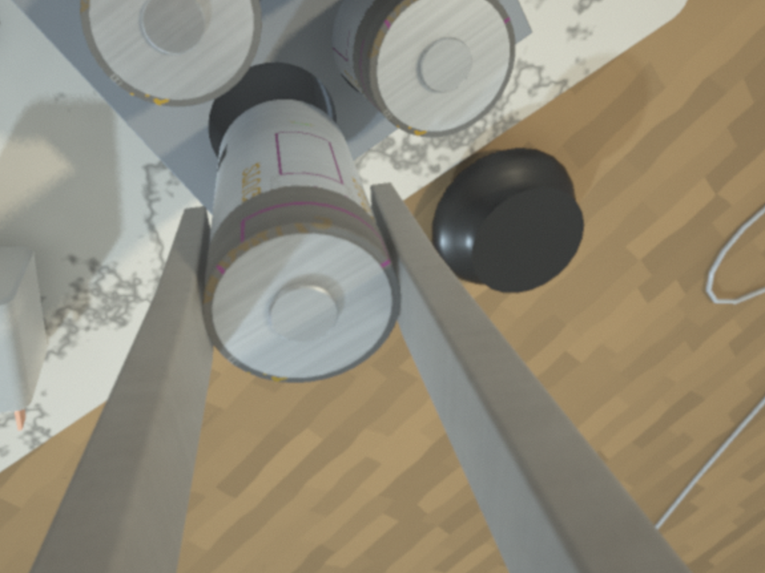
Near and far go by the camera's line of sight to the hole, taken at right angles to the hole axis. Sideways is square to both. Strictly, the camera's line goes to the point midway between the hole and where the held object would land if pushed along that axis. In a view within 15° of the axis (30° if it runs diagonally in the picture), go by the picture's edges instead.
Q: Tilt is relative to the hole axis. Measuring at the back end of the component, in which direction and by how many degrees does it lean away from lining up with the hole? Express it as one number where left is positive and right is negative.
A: +6°

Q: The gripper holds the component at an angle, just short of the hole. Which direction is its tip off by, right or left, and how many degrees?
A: Right, 6 degrees

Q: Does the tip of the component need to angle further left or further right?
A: Further left

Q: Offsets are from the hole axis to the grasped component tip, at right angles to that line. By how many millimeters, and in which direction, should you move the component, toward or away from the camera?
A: 6 mm toward the camera
